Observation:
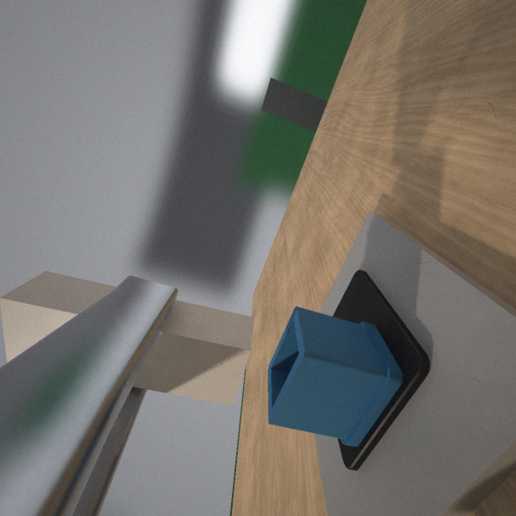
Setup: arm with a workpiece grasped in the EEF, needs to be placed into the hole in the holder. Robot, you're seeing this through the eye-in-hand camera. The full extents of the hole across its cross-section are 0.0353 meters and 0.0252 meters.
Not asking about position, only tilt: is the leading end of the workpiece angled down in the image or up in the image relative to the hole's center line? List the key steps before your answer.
Leading end at (244, 360)
50 mm back along its center line: (141, 338)
If it were straight, that would be at (141, 334)
The difference has a component of 3.9 px down in the image
At about 2.32 px/mm, that's 3.9 / 2.32 = 1.7 mm
Its back end leans asin(1.7 / 50) = 2° that way, so its leading end points up in the image
So: up

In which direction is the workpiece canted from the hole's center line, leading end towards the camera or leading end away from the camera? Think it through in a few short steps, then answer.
If it were straight, the workpiece would be seen about 81° from end-on
It's seen about 85° from end-on
Its back end leans 85 - 81 = 4° away from the camera, so its leading end points towards the camera
So: towards
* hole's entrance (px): (283, 361)
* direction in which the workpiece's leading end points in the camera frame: [0.96, 0.24, 0.11]
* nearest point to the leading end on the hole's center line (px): (247, 352)
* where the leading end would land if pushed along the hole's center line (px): (280, 368)
